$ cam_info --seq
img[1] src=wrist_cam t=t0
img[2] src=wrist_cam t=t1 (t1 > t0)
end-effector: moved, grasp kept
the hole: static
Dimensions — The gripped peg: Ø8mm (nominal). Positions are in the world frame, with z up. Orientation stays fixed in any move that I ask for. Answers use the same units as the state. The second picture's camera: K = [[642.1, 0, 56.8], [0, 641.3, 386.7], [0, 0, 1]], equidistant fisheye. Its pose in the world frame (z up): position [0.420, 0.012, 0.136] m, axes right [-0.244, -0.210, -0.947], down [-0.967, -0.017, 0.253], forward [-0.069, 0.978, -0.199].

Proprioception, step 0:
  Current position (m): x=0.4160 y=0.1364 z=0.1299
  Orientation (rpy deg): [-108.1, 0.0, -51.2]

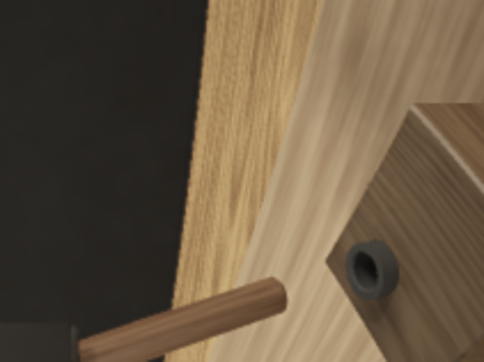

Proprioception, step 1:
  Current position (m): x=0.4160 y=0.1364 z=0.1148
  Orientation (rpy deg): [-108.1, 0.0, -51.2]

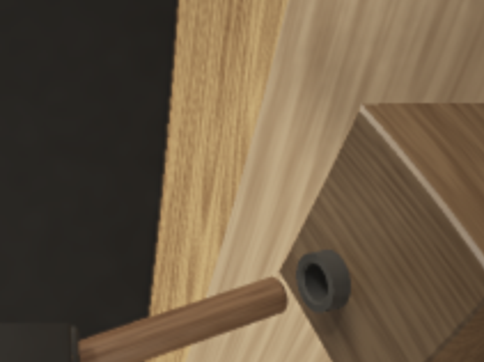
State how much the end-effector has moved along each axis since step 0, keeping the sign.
x=0.0000 y=0.0000 z=-0.0151

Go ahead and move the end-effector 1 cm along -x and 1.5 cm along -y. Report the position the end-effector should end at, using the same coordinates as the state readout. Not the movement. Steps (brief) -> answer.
Now at x=0.4160 y=0.1364 z=0.1148
Move by x=-0.0100 y=-0.0150 z=0.0000
x: 0.4160 - 0.0100 = 0.4060
y: 0.1364 - 0.0150 = 0.1214
z: 0.1148 + 0.0000 = 0.1148
=> x=0.4060 y=0.1214 z=0.1148
